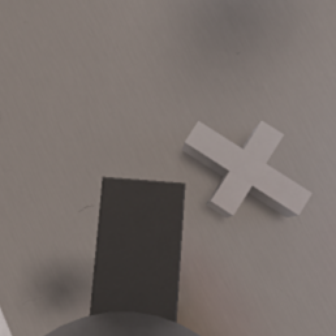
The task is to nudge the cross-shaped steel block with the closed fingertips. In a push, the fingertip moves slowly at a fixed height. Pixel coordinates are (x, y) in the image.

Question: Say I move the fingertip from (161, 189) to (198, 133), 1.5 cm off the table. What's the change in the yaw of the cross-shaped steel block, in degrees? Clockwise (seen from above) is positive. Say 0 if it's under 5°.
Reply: 25
